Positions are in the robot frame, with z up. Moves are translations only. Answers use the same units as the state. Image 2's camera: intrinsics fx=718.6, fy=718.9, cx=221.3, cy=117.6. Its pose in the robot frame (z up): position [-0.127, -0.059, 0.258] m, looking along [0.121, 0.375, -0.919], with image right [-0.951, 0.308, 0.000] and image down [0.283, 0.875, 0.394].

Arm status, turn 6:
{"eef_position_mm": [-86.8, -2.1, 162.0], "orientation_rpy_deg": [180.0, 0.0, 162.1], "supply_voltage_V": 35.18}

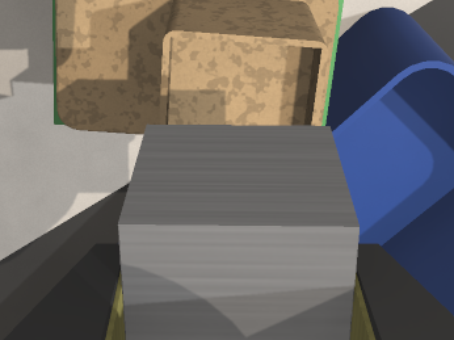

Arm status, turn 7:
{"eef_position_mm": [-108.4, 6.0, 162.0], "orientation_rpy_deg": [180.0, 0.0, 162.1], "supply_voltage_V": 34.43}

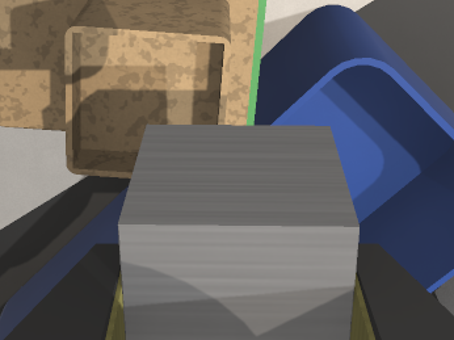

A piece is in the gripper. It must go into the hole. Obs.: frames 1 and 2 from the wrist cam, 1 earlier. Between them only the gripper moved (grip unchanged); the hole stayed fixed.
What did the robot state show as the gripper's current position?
[-108.4, 6.0, 162.0]

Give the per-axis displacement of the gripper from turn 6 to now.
[-21.6, 8.1, 0.0]
